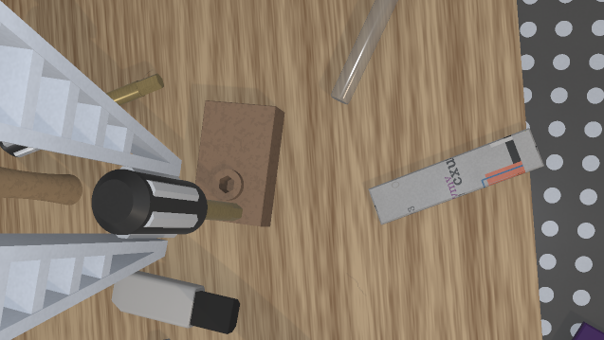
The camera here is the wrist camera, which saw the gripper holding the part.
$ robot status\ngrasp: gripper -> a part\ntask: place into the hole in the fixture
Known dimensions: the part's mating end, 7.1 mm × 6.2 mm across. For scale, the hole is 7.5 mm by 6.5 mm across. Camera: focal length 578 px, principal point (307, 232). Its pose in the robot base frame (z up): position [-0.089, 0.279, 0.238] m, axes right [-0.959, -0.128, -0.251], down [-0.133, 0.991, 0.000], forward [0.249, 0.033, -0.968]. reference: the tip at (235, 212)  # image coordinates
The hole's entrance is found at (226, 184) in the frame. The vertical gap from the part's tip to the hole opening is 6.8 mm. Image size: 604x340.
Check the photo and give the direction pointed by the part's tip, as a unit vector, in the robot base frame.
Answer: [0.00, 0.00, -1.00]

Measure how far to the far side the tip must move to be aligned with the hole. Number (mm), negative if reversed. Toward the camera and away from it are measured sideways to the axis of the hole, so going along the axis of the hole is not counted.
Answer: 8.3

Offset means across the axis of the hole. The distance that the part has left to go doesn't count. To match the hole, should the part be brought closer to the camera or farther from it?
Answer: Farther

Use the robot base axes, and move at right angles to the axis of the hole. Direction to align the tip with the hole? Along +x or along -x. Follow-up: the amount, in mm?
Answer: +x, 8.0 mm

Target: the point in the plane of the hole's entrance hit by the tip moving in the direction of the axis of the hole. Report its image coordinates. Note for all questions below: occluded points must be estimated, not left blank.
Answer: (241, 212)

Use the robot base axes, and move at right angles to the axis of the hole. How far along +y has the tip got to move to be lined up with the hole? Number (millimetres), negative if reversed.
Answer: -10.7

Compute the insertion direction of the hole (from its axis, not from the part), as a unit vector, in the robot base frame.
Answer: [0.00, 0.00, -1.00]

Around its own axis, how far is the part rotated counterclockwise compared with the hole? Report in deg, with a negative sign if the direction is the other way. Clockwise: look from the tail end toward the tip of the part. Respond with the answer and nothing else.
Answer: -3

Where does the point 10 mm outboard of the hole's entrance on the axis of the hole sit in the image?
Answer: (216, 182)

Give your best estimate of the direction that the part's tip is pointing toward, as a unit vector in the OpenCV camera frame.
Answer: [0.25, 0.00, 0.97]

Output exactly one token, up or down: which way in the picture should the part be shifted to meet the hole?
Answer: up

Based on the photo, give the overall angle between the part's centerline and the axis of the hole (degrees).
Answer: 0 deg
